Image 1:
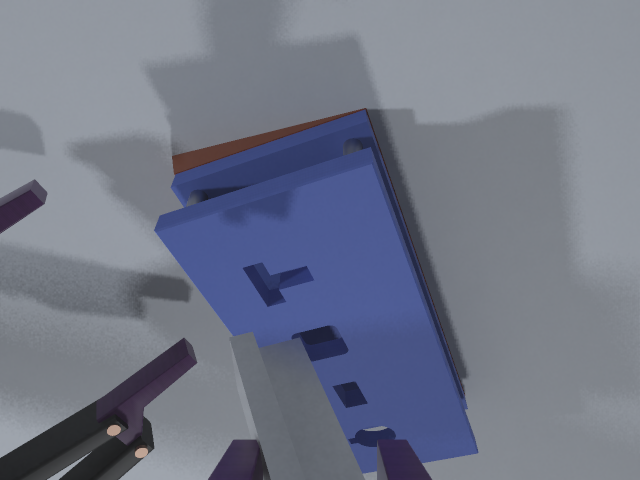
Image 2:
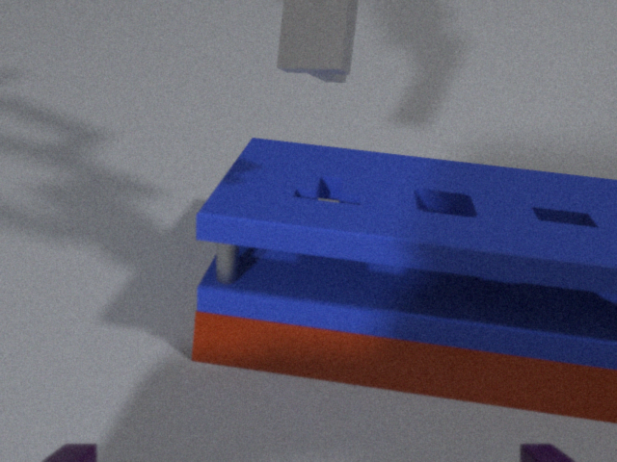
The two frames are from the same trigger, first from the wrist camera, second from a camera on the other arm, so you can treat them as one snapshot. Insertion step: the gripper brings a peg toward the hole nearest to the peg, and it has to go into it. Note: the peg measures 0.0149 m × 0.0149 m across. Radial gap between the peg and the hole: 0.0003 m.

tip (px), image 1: [267, 354]
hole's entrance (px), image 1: [282, 280]
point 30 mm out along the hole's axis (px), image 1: [274, 378]
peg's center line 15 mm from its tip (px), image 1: [286, 407]
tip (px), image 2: [322, 75]
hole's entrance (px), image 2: [329, 188]
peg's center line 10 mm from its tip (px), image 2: [327, 29]
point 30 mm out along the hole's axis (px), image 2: [342, 60]
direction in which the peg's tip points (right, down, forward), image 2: [-0.11, 0.99, 0.11]
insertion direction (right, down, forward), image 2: [-0.08, 0.89, 0.45]
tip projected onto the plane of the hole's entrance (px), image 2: [312, 186]
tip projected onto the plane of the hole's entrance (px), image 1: [275, 270]

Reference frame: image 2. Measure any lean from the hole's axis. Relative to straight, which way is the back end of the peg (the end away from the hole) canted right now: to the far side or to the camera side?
Far side

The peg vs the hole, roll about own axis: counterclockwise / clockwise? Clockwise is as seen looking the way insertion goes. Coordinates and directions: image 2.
clockwise
